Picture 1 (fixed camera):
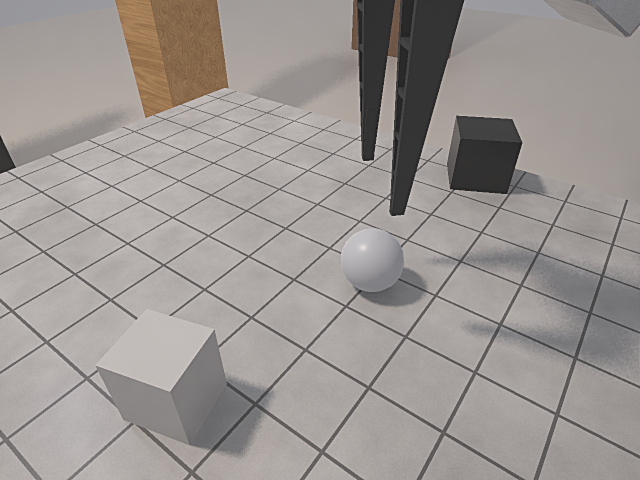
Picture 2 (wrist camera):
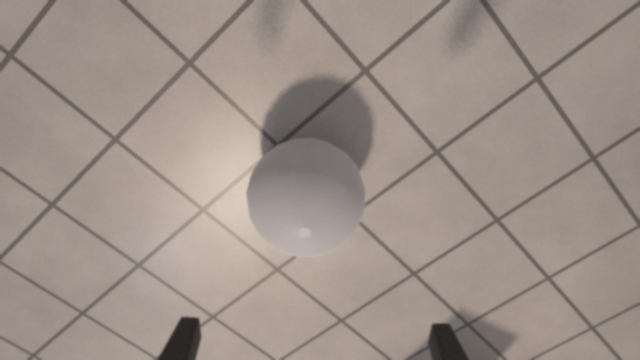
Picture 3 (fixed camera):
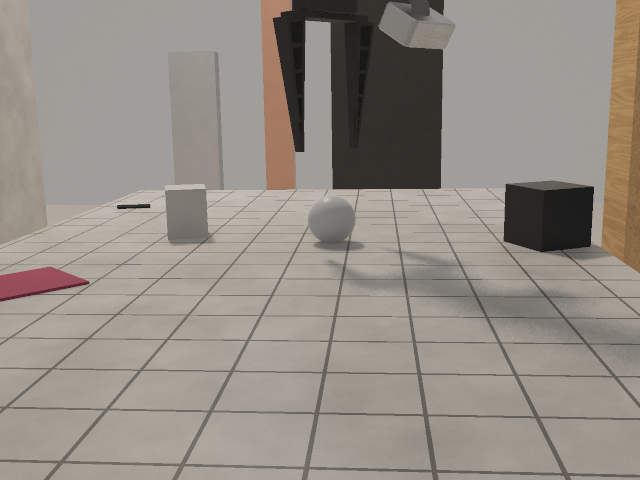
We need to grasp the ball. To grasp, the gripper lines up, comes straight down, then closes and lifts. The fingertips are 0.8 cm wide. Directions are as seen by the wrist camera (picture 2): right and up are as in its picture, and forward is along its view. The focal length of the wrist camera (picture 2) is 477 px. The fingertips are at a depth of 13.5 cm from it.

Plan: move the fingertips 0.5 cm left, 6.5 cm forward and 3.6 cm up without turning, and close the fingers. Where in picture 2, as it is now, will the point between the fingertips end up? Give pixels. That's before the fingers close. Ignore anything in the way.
[305, 195]

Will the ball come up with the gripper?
Yes
